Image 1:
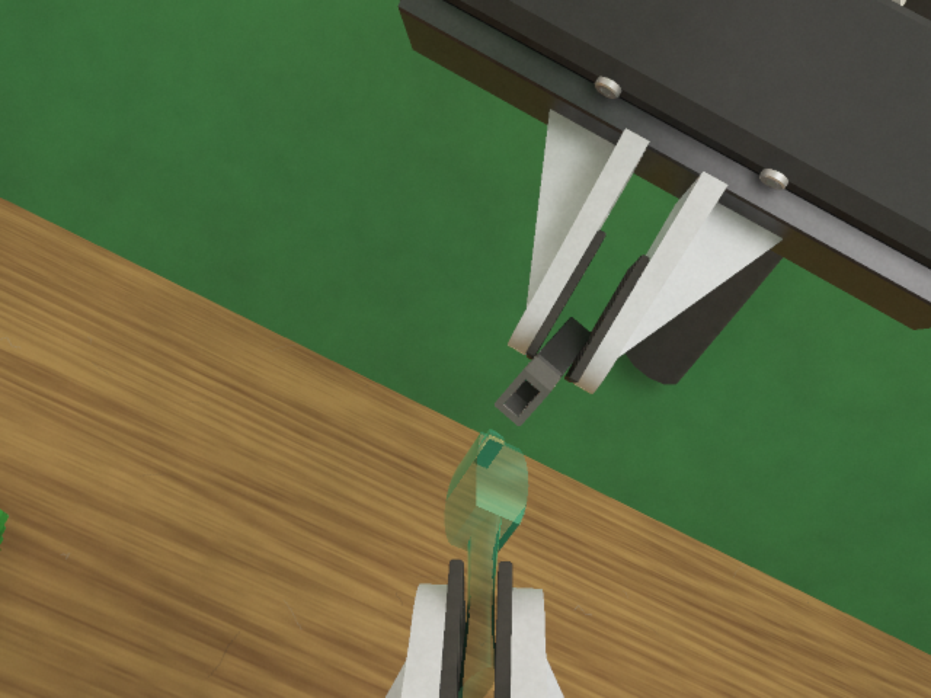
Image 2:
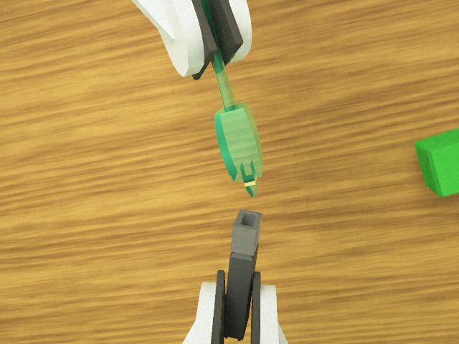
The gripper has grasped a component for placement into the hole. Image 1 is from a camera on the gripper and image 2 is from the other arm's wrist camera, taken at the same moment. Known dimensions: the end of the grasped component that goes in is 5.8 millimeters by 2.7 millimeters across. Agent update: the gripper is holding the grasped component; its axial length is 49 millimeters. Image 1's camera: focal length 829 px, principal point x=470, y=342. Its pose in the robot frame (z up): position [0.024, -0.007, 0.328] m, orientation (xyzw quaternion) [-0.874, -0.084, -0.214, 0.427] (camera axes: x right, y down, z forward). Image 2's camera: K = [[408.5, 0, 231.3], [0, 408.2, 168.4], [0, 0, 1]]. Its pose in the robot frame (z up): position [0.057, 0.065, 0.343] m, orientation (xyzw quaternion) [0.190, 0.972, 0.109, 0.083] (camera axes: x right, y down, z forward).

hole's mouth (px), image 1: x=521, y=398
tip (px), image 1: x=489, y=435
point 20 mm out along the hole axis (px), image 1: x=482, y=446
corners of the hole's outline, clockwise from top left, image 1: x=525, y=379, x=539, y=392, x=517, y=416, x=504, y=404
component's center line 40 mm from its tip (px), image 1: x=479, y=626
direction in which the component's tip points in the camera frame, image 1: [0.05, -0.51, 0.86]
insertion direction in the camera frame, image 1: [0.34, -0.29, 0.89]
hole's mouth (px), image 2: x=248, y=219
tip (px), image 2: x=255, y=195
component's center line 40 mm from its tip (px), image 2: x=211, y=39
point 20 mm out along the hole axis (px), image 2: x=257, y=141
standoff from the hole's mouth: 2.8 mm
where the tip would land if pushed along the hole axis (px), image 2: x=253, y=205
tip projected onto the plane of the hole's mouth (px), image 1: x=494, y=429

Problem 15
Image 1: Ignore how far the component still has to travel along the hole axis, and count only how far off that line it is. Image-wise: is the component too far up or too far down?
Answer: Too far down

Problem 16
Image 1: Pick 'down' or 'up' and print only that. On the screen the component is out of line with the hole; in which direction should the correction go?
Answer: up

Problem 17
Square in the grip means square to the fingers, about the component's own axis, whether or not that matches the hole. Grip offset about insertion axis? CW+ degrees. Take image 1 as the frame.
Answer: +27°

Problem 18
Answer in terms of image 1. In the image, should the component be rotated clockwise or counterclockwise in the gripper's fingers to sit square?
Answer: counterclockwise

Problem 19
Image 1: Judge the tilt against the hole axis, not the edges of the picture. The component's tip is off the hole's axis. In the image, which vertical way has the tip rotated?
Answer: Up

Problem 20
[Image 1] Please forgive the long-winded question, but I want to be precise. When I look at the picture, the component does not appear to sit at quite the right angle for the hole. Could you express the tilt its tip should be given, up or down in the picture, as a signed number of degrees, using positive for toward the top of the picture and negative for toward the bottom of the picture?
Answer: -13°

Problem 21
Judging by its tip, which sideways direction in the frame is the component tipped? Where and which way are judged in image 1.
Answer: Left

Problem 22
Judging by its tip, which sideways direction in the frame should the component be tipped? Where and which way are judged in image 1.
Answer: Right

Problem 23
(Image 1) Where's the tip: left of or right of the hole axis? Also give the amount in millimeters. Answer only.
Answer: left, 4.7 mm

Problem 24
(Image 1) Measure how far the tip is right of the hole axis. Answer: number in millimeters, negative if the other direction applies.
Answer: -4.7

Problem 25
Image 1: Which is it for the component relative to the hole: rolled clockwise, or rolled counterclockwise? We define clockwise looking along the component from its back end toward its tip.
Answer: counterclockwise

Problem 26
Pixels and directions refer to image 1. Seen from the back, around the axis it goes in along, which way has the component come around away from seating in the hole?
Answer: Counterclockwise

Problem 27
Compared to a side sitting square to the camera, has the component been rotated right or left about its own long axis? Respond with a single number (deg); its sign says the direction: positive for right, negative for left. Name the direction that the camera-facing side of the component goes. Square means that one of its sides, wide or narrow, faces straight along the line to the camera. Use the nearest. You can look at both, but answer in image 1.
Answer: 26
